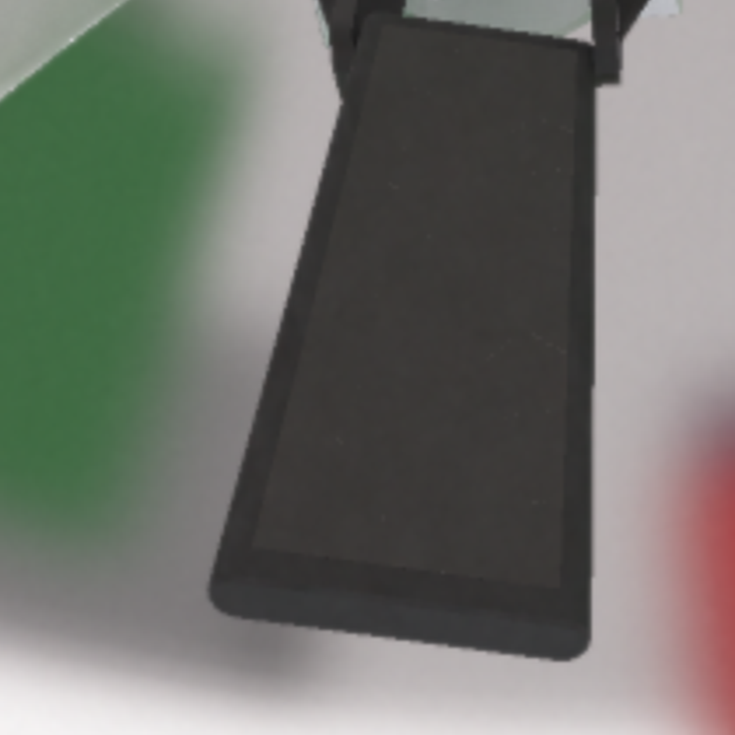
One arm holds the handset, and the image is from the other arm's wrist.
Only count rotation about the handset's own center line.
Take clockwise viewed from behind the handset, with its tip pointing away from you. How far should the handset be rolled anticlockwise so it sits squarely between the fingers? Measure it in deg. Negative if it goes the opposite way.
-15
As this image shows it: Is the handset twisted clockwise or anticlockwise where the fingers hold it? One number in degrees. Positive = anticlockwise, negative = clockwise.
-15
